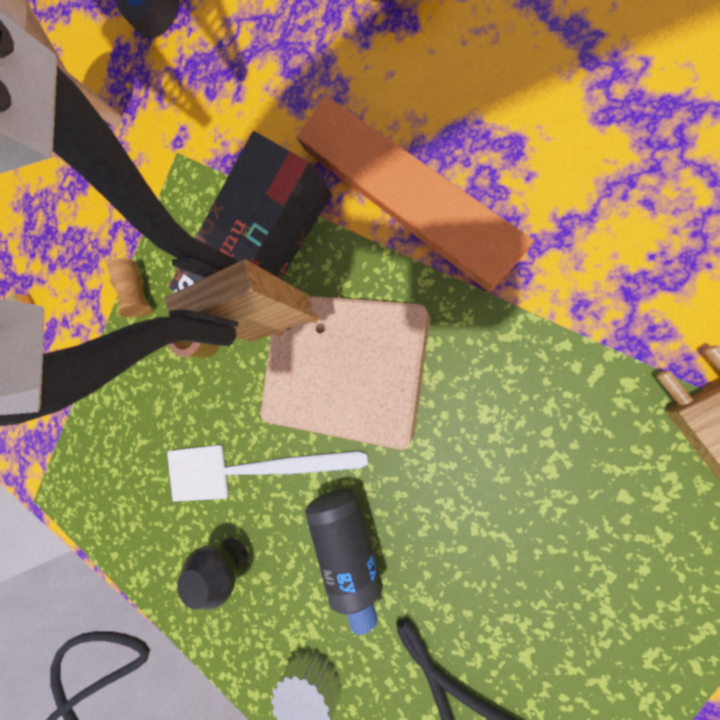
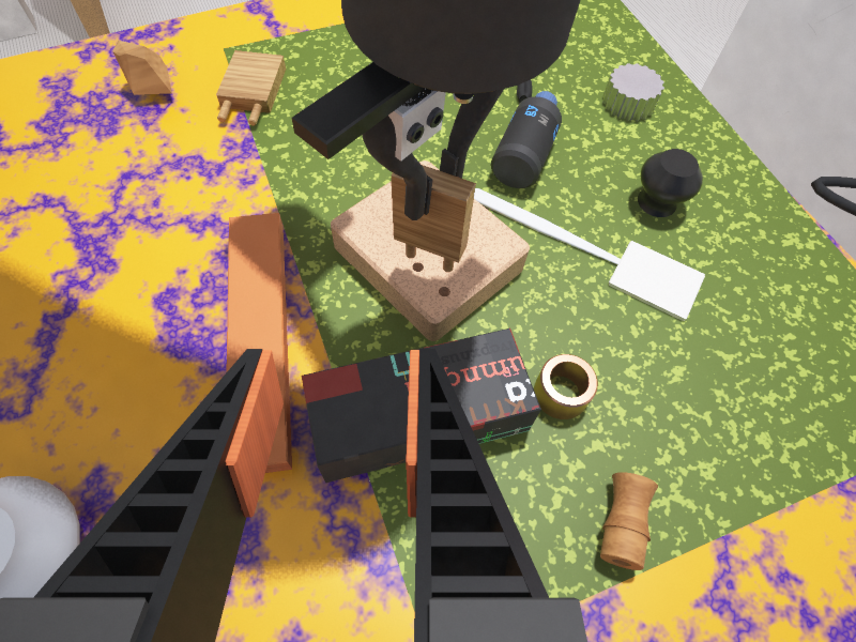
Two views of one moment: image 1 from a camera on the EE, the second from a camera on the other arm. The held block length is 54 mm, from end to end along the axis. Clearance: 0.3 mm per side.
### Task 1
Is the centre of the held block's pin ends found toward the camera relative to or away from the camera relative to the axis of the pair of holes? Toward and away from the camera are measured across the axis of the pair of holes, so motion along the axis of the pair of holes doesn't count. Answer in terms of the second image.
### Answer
away
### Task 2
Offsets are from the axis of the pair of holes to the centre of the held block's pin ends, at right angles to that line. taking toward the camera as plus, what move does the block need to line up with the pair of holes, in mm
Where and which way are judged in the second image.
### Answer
+2 mm
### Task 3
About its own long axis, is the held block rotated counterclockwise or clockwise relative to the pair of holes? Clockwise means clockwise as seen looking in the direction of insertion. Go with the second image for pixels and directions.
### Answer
counterclockwise
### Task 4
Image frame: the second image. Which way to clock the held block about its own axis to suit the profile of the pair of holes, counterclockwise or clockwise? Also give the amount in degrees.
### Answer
clockwise, 24.3 deg
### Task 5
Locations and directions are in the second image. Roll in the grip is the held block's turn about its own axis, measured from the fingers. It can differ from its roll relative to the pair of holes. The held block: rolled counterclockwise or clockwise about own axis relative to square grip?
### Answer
counterclockwise
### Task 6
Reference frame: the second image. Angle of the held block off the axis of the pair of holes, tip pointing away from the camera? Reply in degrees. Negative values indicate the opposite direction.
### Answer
+1.0
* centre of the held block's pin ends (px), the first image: (297,325)
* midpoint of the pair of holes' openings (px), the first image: (303,326)
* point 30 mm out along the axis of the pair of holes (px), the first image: (268,315)
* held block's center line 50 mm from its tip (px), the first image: (215,296)
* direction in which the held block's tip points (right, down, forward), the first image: [0.29, 0.03, 0.96]
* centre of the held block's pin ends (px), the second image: (429,261)
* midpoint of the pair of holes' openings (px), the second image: (431,279)
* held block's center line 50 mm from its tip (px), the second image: (433,185)
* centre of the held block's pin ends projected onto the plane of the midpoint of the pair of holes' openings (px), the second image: (428,274)
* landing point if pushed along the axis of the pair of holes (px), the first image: (307,328)
